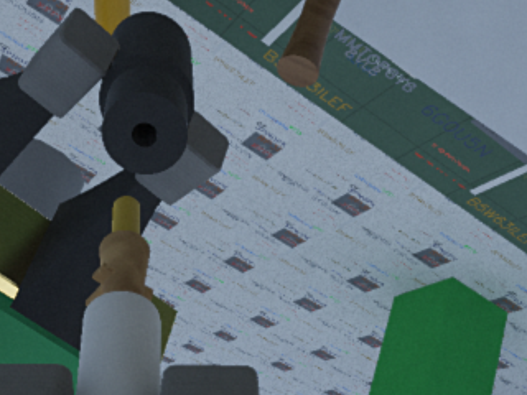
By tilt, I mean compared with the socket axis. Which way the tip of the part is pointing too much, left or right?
It points too much to the left.

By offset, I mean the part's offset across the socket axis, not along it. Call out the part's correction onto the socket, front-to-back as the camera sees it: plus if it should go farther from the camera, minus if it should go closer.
-3.9 mm

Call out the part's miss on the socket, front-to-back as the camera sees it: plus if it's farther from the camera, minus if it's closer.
+3.9 mm

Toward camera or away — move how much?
3.9 mm toward the camera.

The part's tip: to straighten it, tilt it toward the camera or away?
Away, by 3°.

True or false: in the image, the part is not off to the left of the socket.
False
